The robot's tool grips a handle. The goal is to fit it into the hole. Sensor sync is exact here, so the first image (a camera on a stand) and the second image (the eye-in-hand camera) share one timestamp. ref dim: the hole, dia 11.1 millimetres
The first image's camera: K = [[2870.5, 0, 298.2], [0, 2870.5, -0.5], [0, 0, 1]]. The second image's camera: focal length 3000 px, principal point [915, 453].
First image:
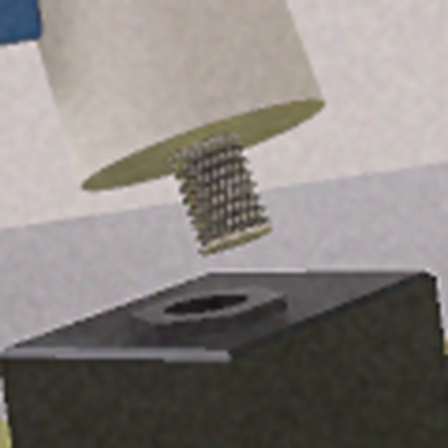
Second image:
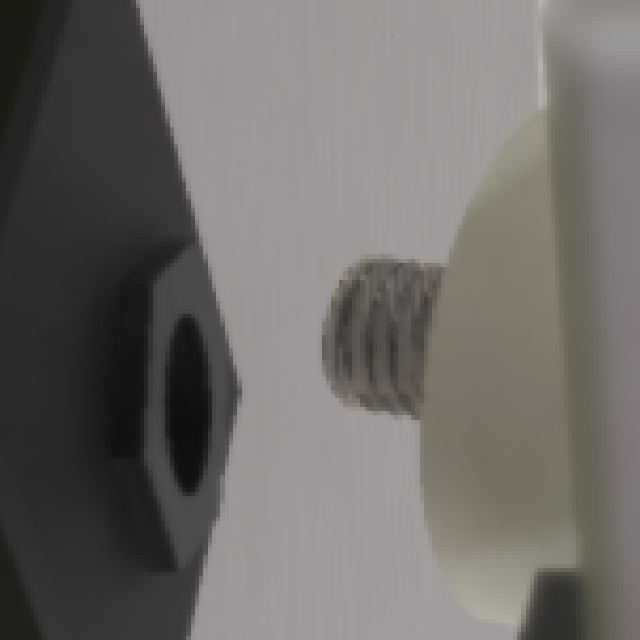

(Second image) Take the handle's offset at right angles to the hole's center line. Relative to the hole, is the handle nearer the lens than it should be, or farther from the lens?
Farther
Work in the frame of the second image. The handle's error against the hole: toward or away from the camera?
Away
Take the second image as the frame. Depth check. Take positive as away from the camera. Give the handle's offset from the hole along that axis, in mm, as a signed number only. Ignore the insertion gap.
+8.5
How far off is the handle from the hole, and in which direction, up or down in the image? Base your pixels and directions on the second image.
4.5 mm up
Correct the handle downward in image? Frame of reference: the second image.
Yes
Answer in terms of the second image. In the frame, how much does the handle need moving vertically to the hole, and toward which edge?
4.5 mm, toward the bottom edge
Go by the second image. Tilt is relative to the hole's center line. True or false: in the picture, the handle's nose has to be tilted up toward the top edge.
False
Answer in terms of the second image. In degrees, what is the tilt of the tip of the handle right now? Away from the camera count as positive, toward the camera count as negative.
+16°
